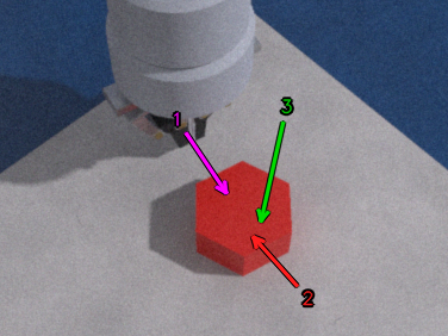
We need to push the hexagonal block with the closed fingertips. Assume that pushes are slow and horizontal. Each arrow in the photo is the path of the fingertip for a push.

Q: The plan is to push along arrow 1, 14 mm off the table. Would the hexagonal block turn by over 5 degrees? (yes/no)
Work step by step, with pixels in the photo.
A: The push goes from [186, 133] to [226, 192].
In the photo, it goes mostly down.
The center of mass is at [242, 218].
The push's line passes through the center of mass.
Pushing down, through the center of mass, slides it with almost no turn.
Answer: no
